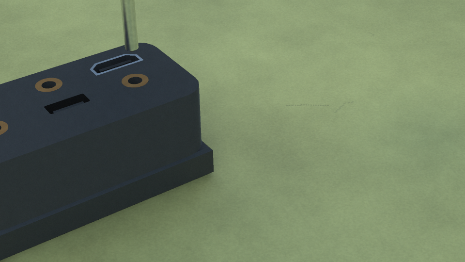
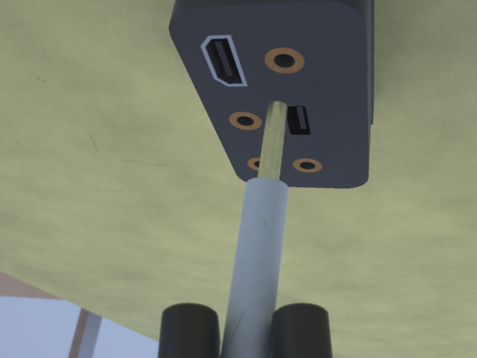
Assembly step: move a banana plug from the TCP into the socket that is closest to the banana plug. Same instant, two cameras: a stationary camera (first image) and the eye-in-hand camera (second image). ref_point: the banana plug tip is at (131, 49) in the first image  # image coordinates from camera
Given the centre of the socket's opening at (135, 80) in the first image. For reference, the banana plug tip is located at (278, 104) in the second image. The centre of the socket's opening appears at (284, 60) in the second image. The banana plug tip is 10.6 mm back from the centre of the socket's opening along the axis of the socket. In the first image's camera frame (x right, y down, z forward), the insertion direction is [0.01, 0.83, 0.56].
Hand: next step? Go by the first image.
It's lined up and straight, so guide it straight in.
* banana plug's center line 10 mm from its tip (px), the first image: (129, 18)
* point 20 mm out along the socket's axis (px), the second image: (273, 145)
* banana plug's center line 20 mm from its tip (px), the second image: (266, 196)
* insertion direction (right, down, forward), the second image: [0.13, -0.90, 0.42]
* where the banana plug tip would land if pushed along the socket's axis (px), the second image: (283, 60)
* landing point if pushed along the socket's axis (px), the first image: (134, 80)
